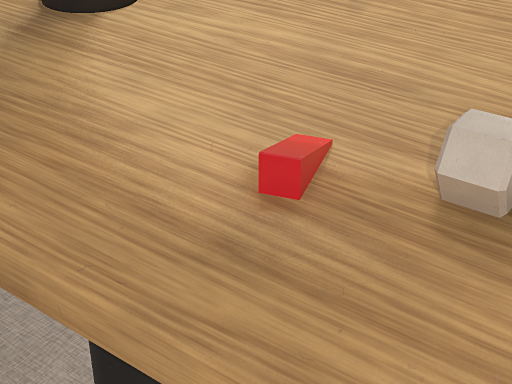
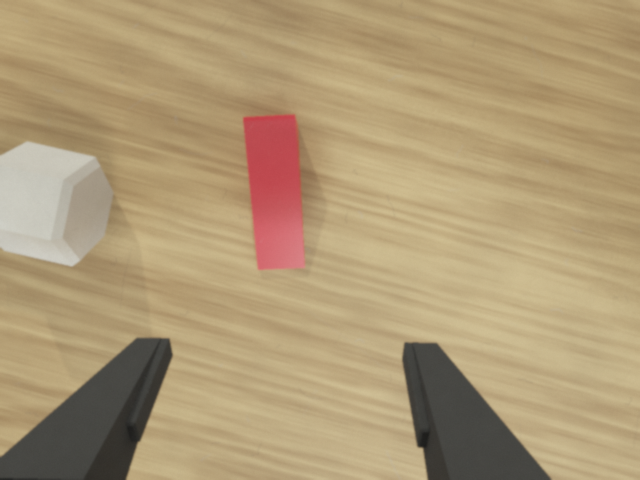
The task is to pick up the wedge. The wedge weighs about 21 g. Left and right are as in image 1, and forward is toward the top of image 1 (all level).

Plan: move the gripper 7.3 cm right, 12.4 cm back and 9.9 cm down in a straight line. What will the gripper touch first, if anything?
The dumbbell
